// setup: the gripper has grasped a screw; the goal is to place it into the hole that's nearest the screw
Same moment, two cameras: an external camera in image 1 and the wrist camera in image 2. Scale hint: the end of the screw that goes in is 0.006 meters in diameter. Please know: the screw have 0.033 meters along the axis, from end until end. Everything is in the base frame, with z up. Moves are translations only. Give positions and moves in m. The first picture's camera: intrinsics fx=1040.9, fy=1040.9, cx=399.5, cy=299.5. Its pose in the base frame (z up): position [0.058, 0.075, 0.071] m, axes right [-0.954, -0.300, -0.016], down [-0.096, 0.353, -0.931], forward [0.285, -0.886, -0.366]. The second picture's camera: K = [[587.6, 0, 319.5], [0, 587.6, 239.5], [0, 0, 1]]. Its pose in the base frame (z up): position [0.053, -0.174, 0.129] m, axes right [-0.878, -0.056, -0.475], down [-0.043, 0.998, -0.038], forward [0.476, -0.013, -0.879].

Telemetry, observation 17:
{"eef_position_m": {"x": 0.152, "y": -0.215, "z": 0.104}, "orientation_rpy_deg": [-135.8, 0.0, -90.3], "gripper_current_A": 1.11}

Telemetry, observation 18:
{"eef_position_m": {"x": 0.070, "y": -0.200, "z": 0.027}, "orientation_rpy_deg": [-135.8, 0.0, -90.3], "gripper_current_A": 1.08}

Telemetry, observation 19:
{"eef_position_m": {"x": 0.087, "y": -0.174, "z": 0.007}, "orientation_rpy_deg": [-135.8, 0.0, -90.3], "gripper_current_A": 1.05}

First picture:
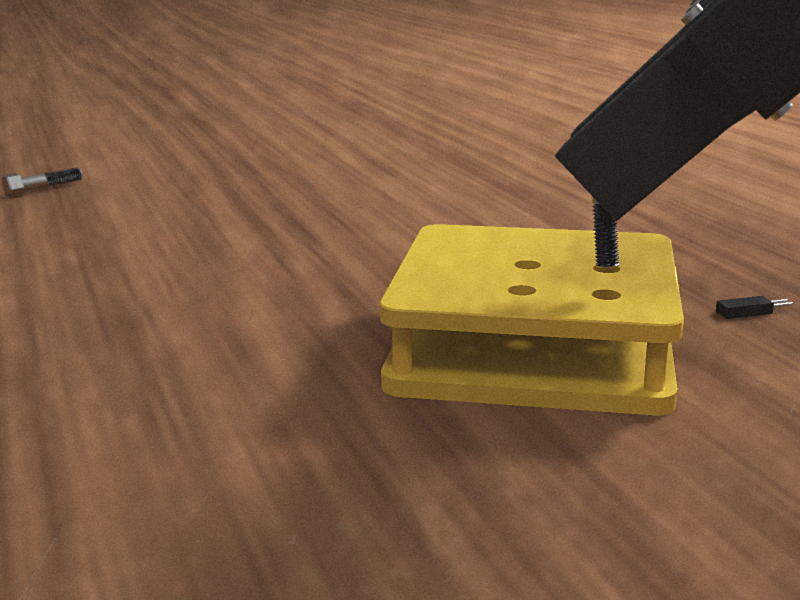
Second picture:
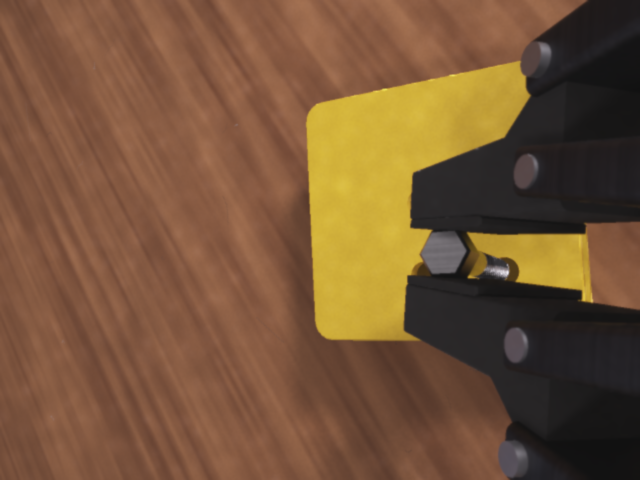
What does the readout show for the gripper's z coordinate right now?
0.007
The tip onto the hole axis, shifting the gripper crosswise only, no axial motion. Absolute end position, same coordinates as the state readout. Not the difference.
{"x": 0.087, "y": -0.174, "z": 0.007}
